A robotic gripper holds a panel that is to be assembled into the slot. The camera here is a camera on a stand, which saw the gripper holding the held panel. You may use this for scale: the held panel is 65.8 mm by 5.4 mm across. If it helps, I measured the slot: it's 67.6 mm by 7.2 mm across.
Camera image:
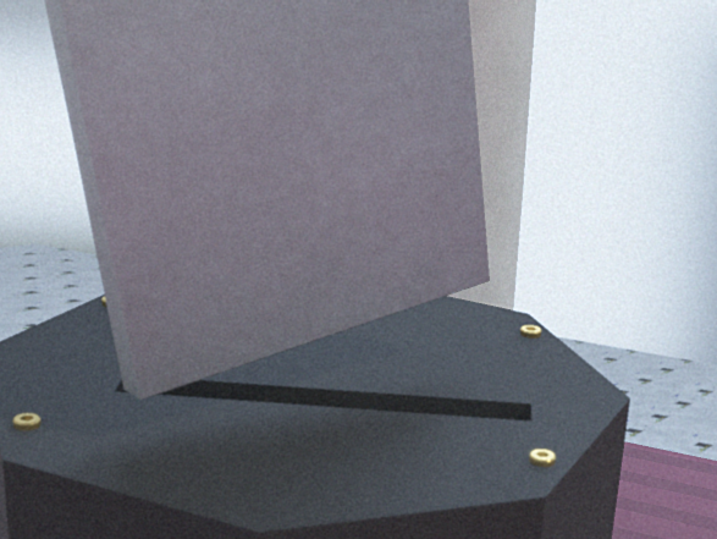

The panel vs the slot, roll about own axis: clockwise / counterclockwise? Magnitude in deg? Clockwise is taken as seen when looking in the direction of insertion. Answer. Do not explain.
38° counterclockwise
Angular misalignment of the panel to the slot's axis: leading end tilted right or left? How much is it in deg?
9° right
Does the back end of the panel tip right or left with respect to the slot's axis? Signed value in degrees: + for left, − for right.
+9
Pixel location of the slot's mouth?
(326, 397)
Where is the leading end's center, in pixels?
(319, 332)
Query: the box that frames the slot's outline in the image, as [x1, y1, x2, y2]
[114, 374, 532, 421]
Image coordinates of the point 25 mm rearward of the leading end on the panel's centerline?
(299, 179)
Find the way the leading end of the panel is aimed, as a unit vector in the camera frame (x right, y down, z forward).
[0.08, 0.89, 0.44]
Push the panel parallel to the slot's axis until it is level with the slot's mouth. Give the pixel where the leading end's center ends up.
(317, 397)
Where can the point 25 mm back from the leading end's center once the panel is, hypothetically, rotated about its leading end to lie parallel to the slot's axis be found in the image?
(324, 179)
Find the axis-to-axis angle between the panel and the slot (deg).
9
